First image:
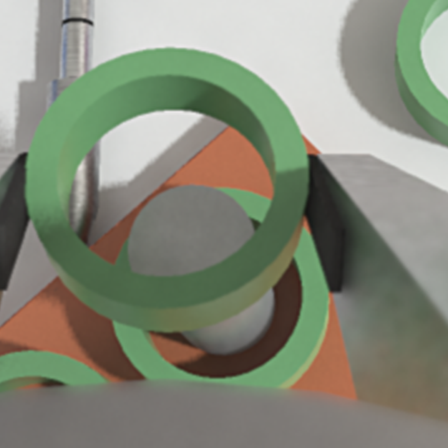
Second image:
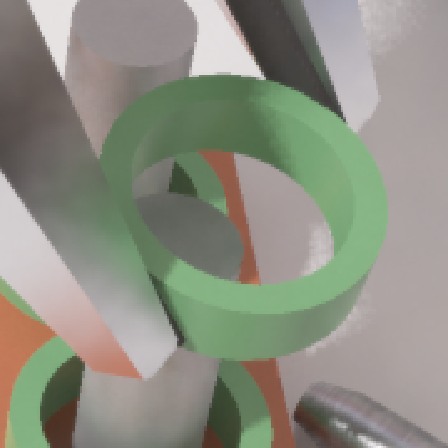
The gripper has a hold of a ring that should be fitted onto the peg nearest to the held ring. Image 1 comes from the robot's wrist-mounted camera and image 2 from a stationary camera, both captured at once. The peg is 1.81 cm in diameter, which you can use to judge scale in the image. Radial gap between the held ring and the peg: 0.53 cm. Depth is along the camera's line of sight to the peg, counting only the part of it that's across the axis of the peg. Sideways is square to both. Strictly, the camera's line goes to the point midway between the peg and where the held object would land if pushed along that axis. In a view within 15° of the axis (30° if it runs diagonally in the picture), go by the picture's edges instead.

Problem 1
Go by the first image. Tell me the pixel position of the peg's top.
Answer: (191, 246)

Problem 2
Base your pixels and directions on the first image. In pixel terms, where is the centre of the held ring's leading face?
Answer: (170, 202)

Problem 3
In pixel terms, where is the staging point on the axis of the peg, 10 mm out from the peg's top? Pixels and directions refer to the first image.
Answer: (182, 230)

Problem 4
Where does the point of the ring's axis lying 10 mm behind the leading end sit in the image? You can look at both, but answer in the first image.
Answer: (166, 175)

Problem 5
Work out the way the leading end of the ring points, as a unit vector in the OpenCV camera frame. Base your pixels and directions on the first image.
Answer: [0.07, 0.41, 0.91]

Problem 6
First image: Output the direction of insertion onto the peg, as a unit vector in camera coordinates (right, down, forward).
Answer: [0.14, 0.30, 0.94]

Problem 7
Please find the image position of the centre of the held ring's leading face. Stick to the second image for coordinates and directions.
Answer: (225, 239)

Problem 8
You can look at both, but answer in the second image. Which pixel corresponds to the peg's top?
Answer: (174, 243)

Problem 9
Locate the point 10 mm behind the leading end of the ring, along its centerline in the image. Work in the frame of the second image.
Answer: (241, 195)

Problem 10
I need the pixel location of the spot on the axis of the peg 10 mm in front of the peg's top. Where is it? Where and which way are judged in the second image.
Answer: (184, 191)

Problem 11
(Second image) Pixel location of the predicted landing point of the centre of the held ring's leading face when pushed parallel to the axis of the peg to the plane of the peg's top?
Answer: (222, 253)

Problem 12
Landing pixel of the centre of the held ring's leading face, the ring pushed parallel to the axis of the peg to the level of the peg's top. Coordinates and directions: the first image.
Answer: (173, 207)

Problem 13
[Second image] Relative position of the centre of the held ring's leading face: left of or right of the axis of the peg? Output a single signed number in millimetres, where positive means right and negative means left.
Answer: 6.3

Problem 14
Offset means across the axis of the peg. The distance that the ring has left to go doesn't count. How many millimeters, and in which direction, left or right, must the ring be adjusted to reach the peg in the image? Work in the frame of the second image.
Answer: 6.3 mm, left

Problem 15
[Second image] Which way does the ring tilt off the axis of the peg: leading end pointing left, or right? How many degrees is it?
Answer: 5° left

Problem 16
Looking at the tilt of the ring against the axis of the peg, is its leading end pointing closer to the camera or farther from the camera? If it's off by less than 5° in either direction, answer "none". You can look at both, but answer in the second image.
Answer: Farther

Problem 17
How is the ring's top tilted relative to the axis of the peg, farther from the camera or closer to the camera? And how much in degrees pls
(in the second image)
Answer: 7° closer

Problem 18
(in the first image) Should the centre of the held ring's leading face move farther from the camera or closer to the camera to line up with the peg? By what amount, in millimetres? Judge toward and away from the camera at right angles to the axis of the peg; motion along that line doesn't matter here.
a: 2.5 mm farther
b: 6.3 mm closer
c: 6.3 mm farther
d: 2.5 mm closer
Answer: b

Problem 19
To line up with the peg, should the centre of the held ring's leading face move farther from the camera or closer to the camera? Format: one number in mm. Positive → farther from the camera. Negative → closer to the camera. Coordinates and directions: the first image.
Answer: -6.3
